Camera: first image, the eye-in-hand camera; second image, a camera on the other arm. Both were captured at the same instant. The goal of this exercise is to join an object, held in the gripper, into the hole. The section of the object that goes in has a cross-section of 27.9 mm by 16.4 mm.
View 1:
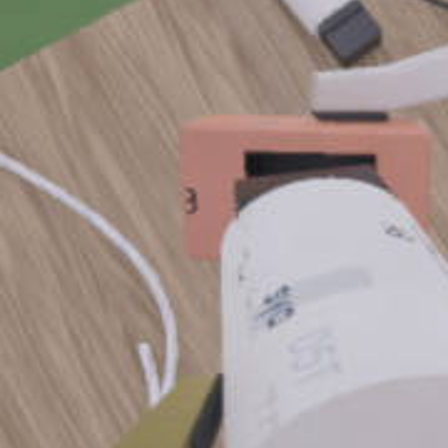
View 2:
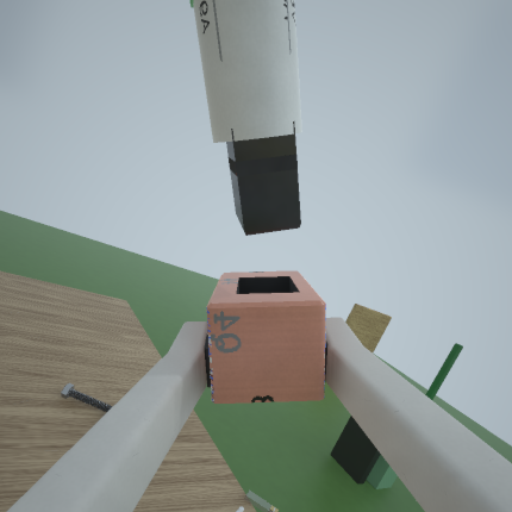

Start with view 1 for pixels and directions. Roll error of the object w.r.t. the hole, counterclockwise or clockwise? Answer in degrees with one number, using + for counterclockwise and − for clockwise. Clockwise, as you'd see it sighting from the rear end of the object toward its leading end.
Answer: 6
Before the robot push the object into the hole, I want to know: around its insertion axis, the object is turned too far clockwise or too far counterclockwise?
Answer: Too far counterclockwise
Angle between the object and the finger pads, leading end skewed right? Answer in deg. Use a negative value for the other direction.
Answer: -11
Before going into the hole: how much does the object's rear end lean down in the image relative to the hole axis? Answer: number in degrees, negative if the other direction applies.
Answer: 5
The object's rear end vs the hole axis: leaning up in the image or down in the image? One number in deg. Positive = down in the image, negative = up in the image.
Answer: 5
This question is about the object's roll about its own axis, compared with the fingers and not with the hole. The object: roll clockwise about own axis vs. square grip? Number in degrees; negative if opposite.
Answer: -5
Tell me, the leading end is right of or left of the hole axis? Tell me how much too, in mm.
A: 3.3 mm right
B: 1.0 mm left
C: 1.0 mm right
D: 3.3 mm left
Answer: C
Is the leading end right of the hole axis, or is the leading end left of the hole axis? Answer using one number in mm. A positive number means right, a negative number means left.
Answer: 1.0
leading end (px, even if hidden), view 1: (306, 208)
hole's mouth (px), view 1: (310, 192)
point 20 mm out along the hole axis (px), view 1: (302, 209)
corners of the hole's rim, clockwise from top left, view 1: (244, 150), (377, 153), (375, 234), (246, 231)
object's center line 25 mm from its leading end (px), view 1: (321, 248)
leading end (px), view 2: (265, 222)
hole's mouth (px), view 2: (266, 284)
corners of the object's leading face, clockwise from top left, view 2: (237, 217), (281, 211), (299, 228), (245, 235)
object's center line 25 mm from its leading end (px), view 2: (256, 137)
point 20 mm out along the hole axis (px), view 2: (264, 222)
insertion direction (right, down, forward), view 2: [0.02, 0.98, 0.22]
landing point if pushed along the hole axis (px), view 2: (266, 284)
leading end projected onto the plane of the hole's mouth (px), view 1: (315, 192)
